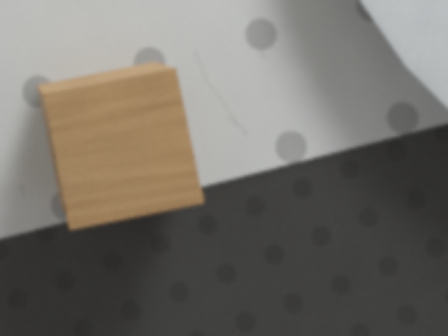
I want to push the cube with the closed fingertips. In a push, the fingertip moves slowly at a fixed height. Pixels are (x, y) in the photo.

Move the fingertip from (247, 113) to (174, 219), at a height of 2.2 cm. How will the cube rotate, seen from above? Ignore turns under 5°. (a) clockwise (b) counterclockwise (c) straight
a

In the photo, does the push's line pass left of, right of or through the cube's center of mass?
Right of it

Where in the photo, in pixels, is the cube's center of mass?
(115, 140)

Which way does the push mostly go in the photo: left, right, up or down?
down
